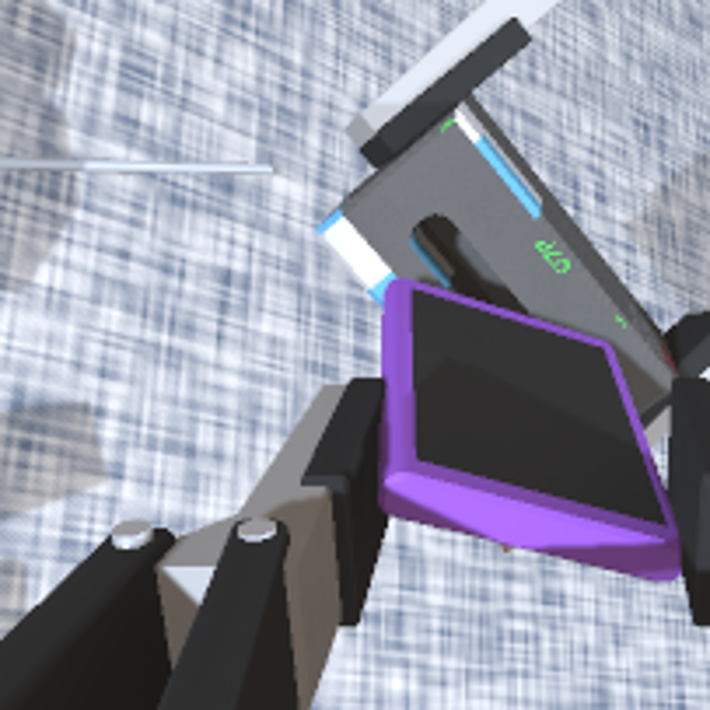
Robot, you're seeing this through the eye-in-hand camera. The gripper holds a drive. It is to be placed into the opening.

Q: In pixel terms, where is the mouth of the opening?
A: [501, 316]
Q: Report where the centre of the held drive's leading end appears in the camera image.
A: [500, 325]
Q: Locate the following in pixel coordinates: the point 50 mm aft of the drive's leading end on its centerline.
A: [524, 451]
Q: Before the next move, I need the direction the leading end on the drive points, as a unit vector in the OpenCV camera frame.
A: [-0.12, -0.52, 0.85]
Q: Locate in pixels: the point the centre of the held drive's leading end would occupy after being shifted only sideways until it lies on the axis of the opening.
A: [500, 325]
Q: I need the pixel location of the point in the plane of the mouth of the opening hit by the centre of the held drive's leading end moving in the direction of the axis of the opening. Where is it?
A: [502, 316]
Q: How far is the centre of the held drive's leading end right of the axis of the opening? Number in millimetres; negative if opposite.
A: 0.1
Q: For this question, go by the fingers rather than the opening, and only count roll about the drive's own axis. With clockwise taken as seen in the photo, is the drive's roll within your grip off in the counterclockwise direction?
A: No
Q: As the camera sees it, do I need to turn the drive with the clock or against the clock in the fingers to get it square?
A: against
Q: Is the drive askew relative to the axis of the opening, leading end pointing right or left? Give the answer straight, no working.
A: left
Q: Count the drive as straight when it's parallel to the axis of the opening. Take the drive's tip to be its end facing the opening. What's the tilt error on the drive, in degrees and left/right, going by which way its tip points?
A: 8° left
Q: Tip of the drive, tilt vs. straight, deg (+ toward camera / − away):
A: 8°
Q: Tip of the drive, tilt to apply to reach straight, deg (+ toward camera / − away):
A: -8°
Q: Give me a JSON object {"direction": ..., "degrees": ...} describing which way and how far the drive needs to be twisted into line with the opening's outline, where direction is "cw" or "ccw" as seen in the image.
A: {"direction": "cw", "degrees": 30}
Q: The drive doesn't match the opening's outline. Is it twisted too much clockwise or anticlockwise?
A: anticlockwise
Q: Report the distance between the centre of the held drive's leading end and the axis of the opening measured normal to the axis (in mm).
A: 0.1 mm
